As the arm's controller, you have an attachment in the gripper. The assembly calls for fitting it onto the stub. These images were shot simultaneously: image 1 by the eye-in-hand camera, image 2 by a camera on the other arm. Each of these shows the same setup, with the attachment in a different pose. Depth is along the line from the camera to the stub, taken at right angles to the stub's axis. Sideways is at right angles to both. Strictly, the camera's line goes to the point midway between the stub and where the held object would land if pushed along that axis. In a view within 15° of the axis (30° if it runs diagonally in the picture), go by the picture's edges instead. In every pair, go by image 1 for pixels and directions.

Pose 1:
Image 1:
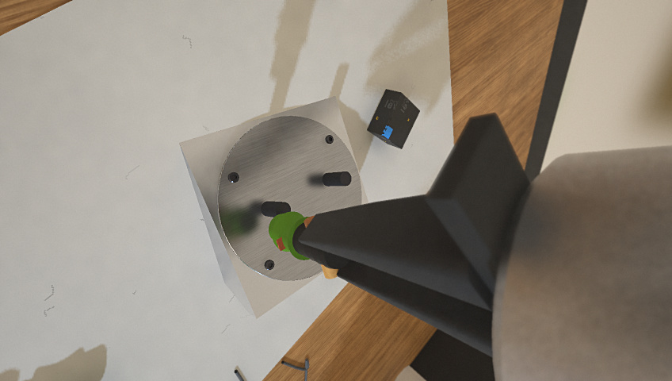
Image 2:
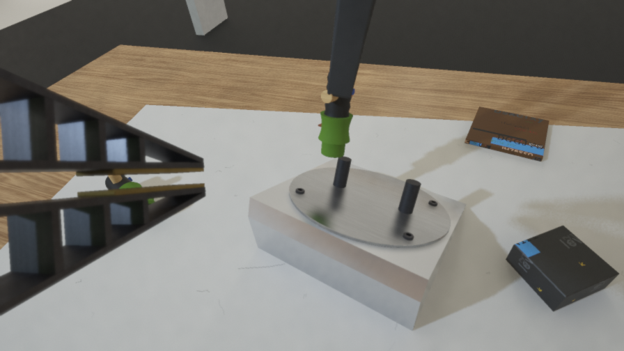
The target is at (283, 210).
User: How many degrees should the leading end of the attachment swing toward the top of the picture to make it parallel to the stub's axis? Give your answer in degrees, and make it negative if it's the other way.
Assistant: -5
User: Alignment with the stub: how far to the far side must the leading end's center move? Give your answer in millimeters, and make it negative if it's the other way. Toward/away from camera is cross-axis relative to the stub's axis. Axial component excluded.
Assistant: 1.2
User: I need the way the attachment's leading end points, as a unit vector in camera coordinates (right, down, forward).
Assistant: [-0.59, -0.09, 0.80]
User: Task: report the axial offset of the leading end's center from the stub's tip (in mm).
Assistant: 3.7 mm

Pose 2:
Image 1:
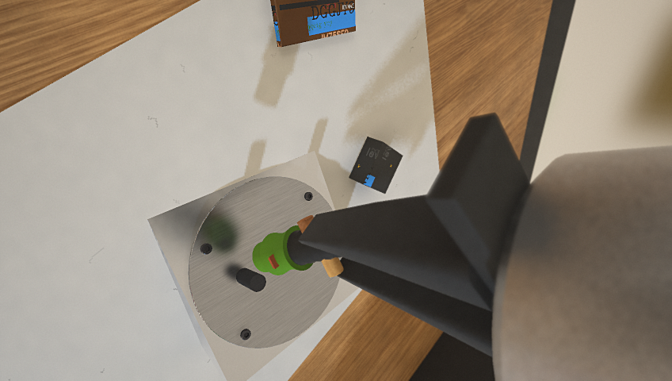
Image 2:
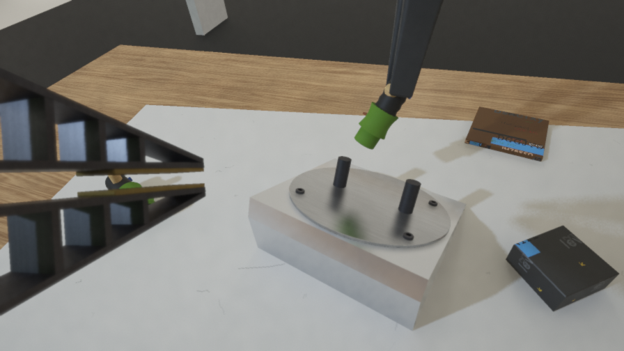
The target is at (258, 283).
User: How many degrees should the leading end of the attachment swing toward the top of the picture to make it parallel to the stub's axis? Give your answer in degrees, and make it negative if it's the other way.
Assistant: 20
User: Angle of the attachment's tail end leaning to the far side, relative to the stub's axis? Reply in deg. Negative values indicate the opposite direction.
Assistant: 5
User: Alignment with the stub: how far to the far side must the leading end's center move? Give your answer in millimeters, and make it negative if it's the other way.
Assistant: 8.6
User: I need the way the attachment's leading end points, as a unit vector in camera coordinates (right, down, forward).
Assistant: [-0.75, 0.28, 0.60]
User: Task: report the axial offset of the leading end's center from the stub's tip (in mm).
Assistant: 10.8 mm

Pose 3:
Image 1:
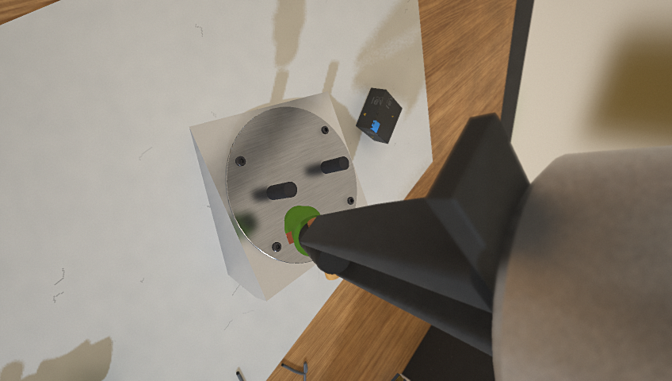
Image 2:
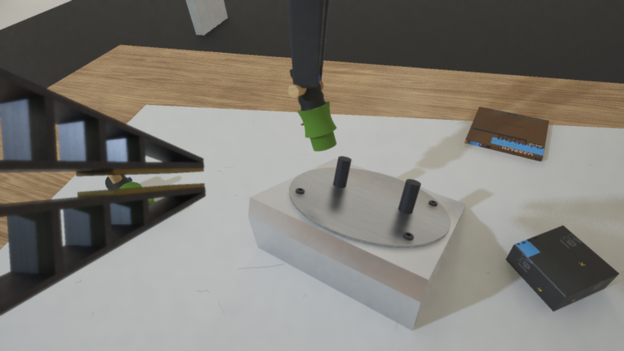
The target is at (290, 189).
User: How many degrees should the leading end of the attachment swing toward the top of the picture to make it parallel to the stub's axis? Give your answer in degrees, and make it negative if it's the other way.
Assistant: -17
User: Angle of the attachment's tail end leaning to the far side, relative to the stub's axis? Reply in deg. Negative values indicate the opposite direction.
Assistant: -19
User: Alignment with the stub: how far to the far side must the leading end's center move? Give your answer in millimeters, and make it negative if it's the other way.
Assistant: 3.7
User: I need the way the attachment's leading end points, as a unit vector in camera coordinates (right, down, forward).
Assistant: [-0.41, -0.23, 0.88]
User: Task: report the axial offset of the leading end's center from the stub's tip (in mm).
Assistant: 9.6 mm
